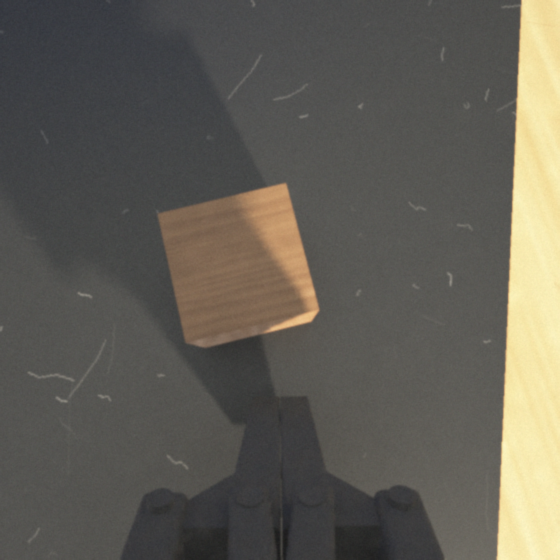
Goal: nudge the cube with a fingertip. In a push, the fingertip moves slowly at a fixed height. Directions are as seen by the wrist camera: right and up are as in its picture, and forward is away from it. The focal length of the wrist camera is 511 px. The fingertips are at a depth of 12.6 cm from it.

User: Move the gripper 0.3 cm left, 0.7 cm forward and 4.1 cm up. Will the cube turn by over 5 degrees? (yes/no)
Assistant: yes
